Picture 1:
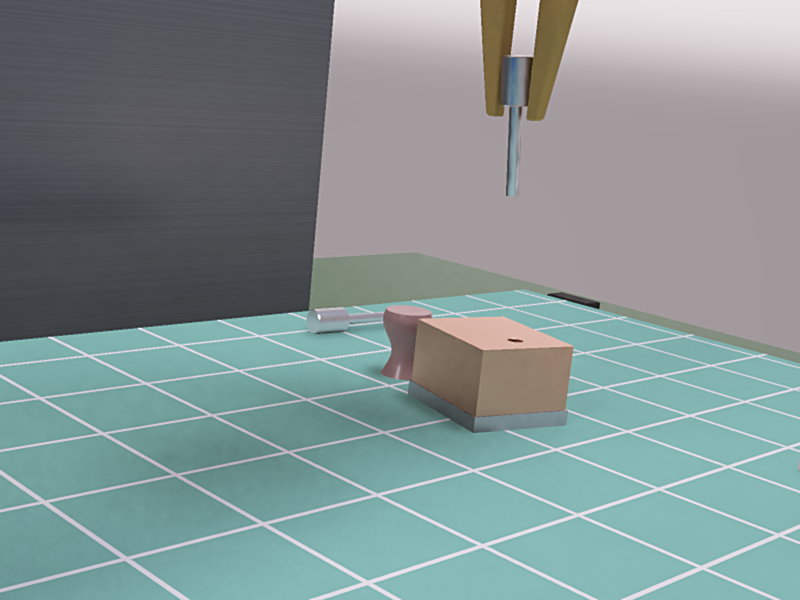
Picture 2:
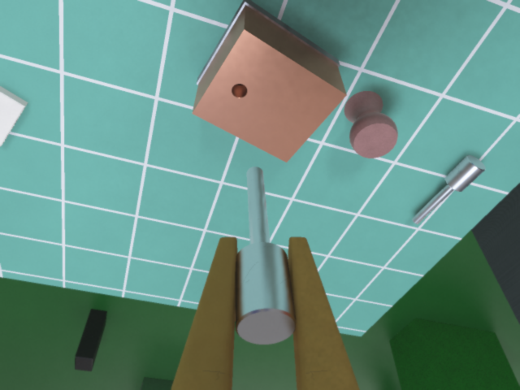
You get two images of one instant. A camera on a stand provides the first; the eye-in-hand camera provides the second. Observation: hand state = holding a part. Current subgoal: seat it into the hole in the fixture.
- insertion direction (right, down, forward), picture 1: [-0.10, 0.97, 0.20]
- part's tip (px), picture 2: (254, 173)
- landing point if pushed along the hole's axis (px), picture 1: (495, 338)
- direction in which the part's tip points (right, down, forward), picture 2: [-0.05, -0.62, 0.78]
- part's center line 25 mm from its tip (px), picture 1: (514, 144)
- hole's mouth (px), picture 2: (239, 91)
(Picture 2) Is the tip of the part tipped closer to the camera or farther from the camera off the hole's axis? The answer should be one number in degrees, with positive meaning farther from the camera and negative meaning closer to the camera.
4.8
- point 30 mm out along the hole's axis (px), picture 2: (237, 123)
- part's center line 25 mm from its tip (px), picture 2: (258, 217)
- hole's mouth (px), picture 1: (515, 340)
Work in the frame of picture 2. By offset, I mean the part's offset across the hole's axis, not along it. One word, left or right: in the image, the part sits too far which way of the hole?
right
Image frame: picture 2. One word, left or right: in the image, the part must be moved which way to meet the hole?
left
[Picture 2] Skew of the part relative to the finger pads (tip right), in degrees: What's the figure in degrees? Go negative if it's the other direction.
-2.7
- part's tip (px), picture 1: (512, 195)
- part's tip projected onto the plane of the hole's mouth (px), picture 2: (255, 81)
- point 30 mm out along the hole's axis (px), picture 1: (522, 281)
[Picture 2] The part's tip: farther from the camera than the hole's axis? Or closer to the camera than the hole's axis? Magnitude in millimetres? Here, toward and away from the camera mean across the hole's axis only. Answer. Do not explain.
5.8 mm closer
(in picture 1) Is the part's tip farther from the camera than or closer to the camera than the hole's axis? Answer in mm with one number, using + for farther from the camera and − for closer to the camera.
-1.9
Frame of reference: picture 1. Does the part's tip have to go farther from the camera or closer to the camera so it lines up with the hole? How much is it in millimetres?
1.9 mm farther
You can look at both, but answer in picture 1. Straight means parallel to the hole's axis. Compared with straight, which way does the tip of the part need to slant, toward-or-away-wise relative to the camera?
Toward the camera
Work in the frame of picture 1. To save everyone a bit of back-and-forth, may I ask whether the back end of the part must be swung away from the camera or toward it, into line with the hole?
Away
